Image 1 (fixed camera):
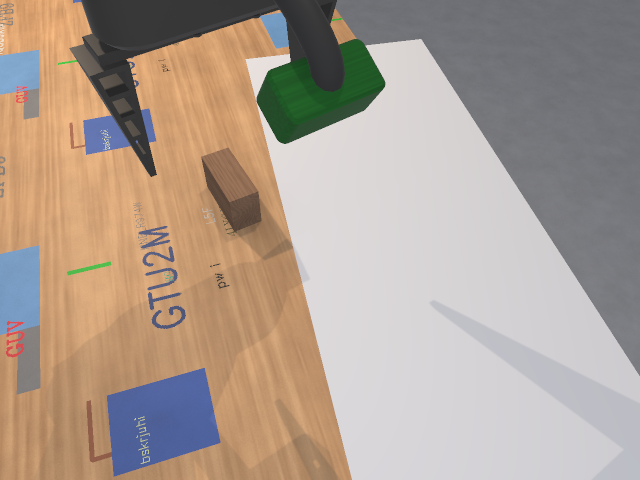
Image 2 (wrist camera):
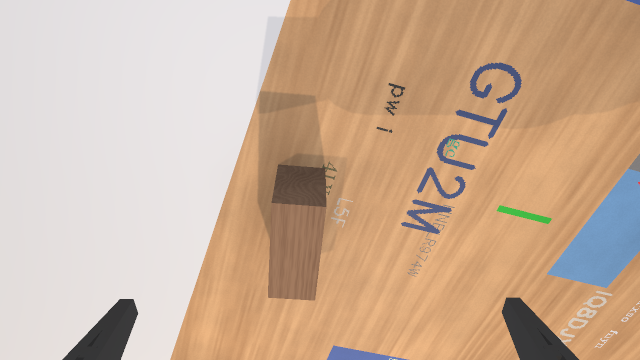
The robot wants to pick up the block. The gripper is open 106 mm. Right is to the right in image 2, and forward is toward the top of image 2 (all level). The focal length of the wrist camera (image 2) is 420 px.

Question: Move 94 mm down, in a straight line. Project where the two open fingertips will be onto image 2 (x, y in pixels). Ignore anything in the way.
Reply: (208, 154) and (430, 153)

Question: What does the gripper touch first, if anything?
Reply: Nothing

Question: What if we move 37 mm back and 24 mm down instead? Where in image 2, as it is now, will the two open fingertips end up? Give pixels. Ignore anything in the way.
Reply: (181, 324) and (458, 323)

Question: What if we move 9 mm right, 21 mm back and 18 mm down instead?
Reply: (194, 307) and (496, 306)

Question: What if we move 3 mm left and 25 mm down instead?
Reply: (155, 249) and (468, 248)

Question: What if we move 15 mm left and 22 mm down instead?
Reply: (116, 254) and (435, 254)
